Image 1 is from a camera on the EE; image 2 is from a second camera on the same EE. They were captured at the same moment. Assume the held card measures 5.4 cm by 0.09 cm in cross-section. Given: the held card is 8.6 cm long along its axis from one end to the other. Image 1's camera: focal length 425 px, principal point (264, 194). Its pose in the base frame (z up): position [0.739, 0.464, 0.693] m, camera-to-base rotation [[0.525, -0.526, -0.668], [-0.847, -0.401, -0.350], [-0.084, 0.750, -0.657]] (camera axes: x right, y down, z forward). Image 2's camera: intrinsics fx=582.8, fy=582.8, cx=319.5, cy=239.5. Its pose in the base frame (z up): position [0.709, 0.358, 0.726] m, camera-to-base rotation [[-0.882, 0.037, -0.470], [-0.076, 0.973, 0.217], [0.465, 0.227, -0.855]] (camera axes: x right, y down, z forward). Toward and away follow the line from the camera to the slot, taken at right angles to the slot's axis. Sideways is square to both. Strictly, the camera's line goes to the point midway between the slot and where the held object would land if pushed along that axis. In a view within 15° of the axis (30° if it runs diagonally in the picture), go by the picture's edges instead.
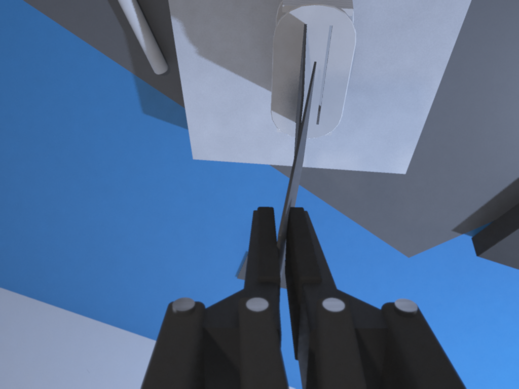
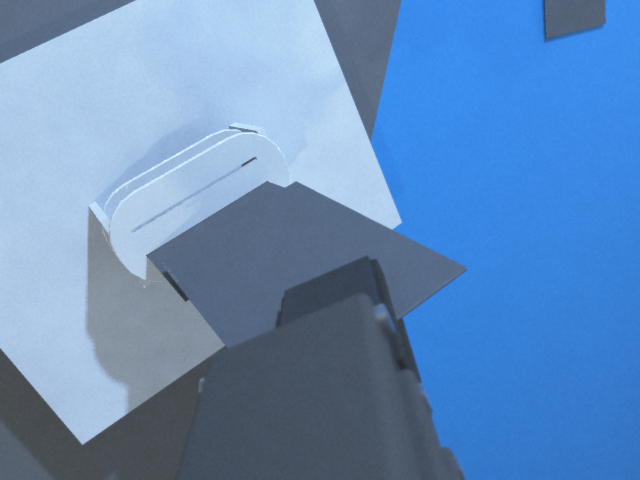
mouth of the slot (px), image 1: (323, 79)
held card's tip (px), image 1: (308, 116)
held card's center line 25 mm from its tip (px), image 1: (300, 154)
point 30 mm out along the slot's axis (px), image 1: (324, 119)
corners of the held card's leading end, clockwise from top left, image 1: (313, 64), (316, 64), (303, 158), (301, 158)
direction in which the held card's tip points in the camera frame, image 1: [0.19, -0.73, 0.65]
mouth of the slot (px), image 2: (195, 193)
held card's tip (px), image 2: (231, 221)
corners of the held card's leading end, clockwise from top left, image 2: (164, 260), (292, 182), (293, 185), (165, 262)
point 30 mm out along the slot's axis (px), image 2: (221, 208)
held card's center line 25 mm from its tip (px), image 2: (261, 245)
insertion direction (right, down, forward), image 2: [-0.47, -0.23, 0.86]
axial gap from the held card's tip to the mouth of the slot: 27 mm
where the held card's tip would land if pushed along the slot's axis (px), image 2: (207, 207)
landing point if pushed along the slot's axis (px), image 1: (309, 81)
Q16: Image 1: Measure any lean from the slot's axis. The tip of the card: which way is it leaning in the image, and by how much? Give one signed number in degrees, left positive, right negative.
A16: -6°
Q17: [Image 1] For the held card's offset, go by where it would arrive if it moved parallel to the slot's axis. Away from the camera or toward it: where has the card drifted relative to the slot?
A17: Away from it
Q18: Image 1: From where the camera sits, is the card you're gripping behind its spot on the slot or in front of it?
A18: Behind
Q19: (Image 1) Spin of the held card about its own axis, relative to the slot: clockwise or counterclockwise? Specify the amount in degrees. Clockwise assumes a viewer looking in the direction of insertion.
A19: 1 deg clockwise
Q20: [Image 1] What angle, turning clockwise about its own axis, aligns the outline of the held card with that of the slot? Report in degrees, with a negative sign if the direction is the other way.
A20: -1
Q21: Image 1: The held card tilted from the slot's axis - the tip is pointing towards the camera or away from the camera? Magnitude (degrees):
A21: 1 deg away
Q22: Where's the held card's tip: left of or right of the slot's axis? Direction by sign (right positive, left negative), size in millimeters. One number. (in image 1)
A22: -7
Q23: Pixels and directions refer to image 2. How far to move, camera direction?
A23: 7 mm toward the camera.
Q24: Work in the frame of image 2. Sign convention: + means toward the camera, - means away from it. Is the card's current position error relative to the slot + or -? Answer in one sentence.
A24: The error is -.
